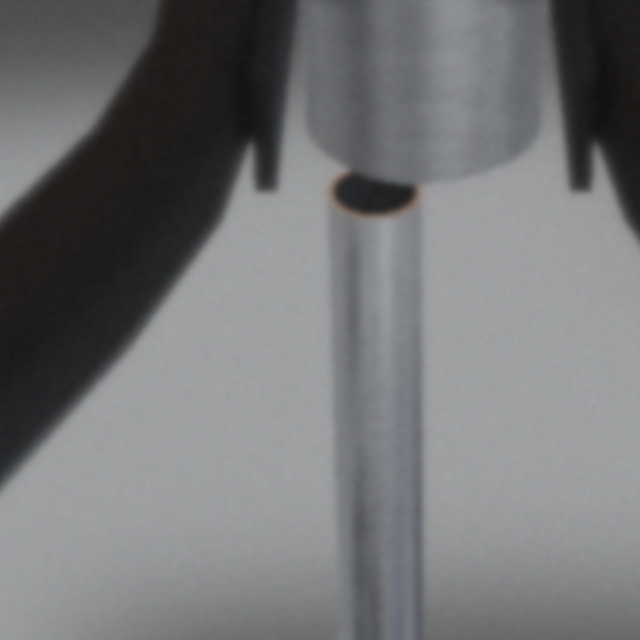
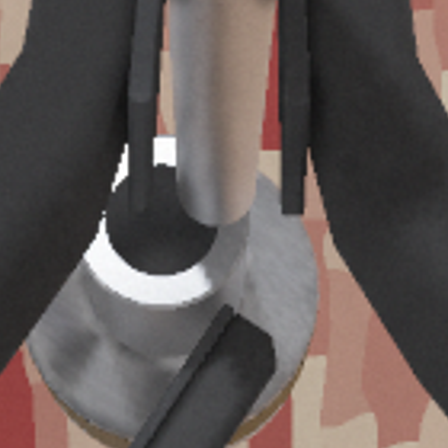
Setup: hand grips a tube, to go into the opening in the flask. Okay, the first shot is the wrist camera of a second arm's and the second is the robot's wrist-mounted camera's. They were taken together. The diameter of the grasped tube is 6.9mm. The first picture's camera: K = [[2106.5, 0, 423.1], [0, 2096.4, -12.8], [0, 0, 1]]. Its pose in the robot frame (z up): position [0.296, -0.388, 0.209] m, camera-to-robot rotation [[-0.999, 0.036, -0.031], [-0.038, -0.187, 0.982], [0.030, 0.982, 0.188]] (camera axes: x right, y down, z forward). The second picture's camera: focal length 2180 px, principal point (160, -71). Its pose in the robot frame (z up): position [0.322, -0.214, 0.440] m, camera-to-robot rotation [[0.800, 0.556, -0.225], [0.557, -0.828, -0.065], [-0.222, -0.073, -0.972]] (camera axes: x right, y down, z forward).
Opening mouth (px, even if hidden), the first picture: (423, 119)
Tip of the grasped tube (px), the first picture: (374, 191)
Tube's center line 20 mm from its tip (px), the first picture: (377, 406)
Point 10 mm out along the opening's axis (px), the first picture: (423, 238)
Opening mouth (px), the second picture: (161, 219)
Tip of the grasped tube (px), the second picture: (216, 187)
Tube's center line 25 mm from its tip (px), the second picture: (218, 117)
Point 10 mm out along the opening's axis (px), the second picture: (159, 196)
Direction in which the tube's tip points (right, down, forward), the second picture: [0.02, 0.33, 0.95]
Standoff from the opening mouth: 9 mm
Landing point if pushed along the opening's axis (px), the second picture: (215, 207)
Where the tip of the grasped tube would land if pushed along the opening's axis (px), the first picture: (373, 90)
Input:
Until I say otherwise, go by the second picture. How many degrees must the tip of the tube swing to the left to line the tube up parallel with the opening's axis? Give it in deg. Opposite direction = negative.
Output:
0
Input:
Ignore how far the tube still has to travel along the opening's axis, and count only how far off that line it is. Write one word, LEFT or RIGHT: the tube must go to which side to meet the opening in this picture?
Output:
LEFT
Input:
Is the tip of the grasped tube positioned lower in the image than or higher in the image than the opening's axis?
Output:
Higher
